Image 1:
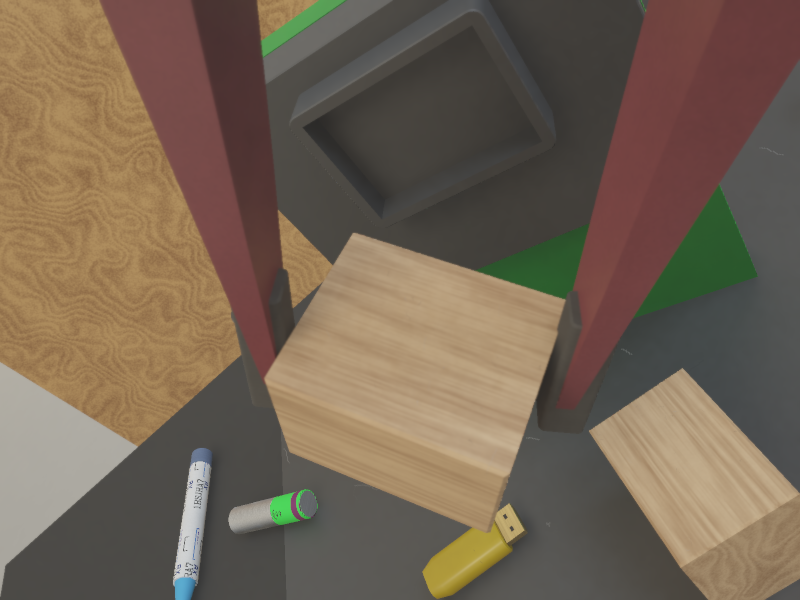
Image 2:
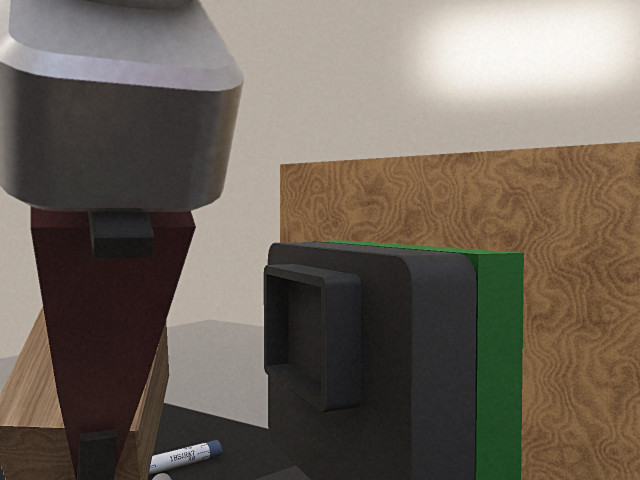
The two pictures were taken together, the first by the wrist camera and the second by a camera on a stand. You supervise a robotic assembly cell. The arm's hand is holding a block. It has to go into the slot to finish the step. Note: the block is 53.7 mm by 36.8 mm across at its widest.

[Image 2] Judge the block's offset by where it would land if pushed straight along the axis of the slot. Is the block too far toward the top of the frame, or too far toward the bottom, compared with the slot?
Too far toward the bottom

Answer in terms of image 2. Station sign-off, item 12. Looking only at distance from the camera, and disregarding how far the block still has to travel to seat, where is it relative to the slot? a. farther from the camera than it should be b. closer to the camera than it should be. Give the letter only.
a

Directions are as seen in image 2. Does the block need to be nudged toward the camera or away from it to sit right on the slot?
Toward it

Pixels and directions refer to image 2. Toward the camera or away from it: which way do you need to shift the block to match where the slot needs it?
Toward

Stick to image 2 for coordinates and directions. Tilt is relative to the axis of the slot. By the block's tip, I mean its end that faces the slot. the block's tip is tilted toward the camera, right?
yes

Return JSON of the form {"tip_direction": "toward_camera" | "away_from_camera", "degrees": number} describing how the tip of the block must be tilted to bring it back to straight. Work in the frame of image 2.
{"tip_direction": "away_from_camera", "degrees": 18}

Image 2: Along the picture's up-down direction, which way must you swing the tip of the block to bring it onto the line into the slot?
Upward

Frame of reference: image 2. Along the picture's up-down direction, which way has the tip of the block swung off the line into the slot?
Downward
